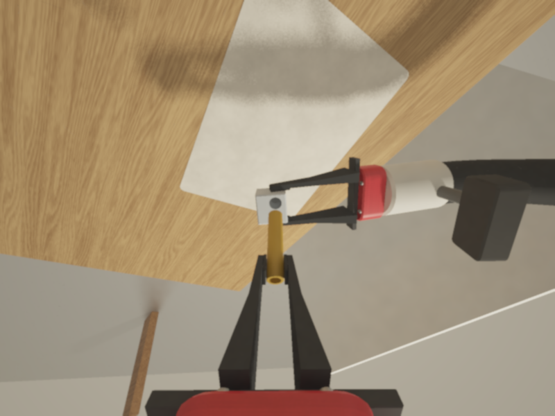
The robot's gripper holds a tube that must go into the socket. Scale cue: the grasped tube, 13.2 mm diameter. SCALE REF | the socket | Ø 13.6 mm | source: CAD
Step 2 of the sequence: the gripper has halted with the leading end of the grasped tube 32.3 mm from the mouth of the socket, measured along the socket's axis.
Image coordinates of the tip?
(275, 214)

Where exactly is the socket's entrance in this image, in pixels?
(275, 203)

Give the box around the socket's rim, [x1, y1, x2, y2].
[269, 197, 281, 209]

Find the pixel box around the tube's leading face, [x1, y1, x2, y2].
[268, 210, 282, 219]

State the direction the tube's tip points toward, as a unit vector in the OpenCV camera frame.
[0.00, -0.70, 0.71]

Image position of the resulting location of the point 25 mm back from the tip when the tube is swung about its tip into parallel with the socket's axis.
(275, 226)

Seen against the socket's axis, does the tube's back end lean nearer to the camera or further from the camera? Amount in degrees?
24 degrees further

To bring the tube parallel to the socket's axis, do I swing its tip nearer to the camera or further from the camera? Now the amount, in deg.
24 degrees further

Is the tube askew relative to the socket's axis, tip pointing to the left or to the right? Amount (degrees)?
0 degrees
